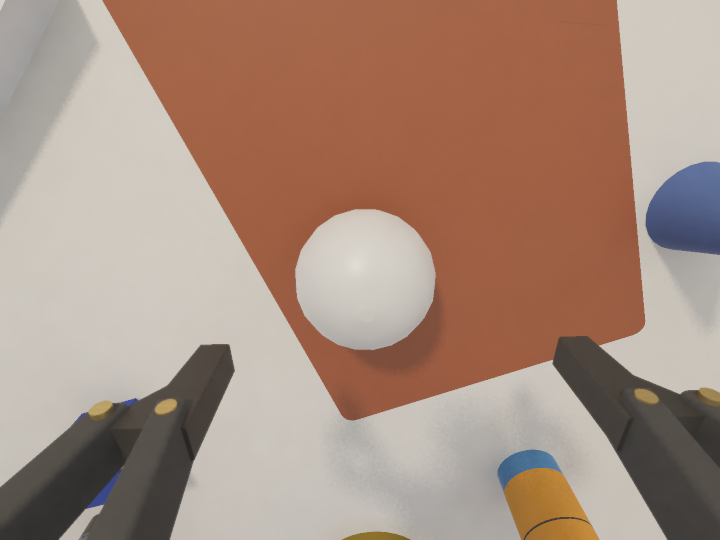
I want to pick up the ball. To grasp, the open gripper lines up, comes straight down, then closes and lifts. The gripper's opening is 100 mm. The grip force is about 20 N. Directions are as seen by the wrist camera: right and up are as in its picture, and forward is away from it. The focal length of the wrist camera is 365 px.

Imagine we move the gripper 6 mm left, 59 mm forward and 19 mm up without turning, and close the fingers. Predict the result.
It's held firmly, and lifts cleanly.
